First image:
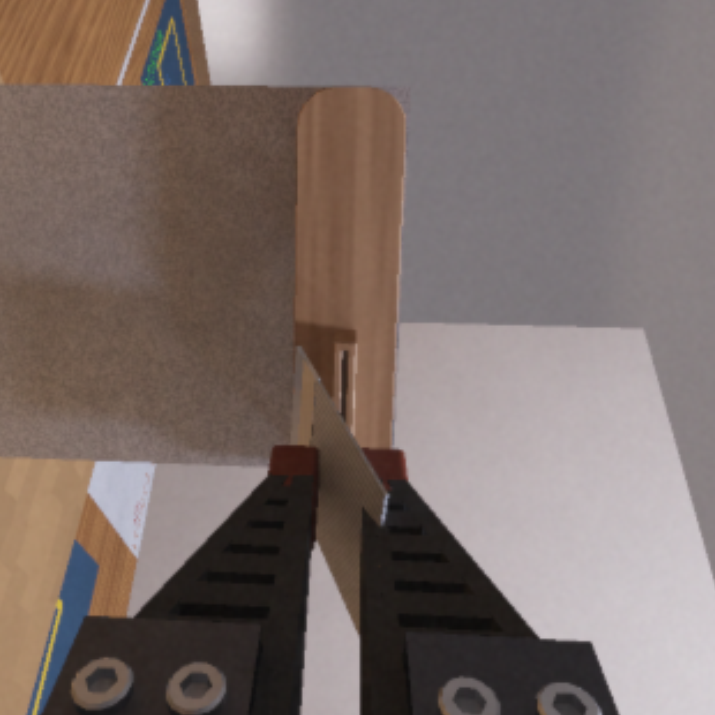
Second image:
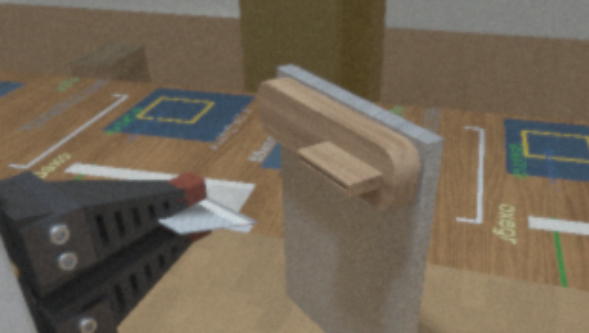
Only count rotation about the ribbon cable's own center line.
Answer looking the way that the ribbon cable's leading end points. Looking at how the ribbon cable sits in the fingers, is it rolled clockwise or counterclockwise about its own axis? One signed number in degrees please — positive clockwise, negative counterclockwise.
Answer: +4
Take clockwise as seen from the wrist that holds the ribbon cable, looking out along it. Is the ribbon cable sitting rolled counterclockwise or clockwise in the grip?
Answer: Clockwise
